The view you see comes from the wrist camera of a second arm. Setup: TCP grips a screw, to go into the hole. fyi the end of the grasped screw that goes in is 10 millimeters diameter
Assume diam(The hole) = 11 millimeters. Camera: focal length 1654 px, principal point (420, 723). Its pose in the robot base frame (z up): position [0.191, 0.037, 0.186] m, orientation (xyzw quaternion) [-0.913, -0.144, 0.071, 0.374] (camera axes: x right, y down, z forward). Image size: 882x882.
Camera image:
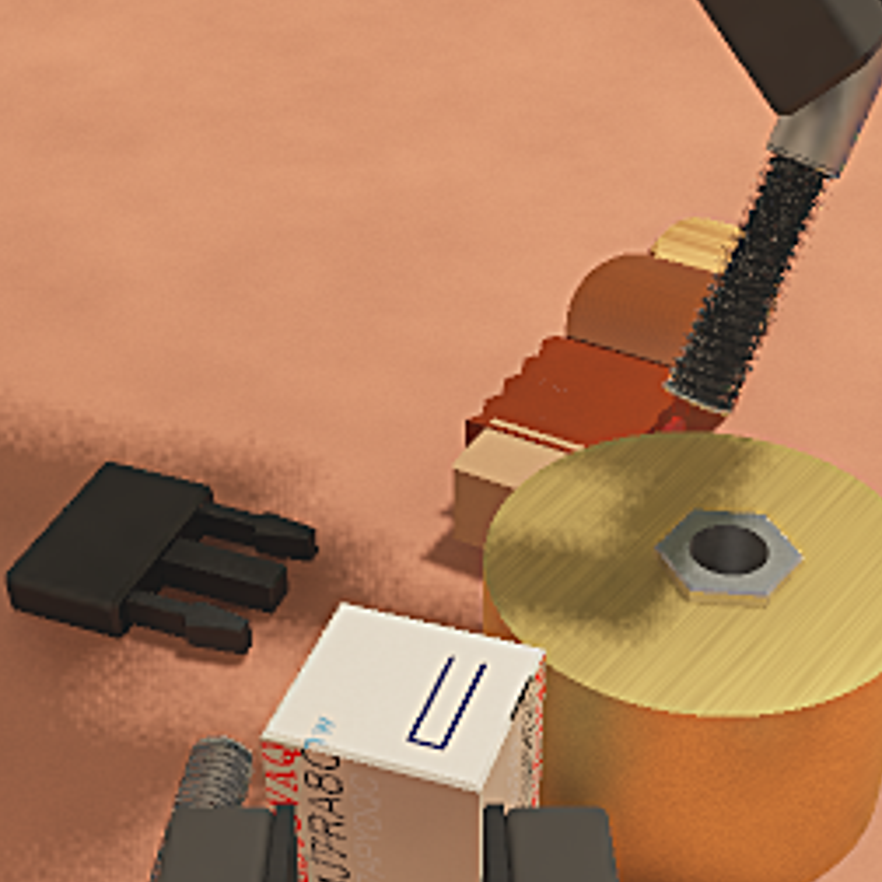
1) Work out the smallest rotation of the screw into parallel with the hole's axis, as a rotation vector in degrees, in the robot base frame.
[28, -14, 0]
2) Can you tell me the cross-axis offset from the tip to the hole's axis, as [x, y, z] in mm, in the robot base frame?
[6.3, 2.8, 0.0]
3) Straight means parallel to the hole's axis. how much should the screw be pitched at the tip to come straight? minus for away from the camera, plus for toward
-27°
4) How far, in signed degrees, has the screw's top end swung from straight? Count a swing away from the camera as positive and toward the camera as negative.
+27°
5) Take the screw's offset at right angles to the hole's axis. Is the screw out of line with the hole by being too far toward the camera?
Yes
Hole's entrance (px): (728, 549)
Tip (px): (697, 400)
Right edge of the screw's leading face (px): (732, 415)
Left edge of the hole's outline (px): (688, 545)
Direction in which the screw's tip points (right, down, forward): [-0.35, 0.87, 0.35]
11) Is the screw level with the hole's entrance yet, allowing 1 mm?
No
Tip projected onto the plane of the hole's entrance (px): (679, 553)
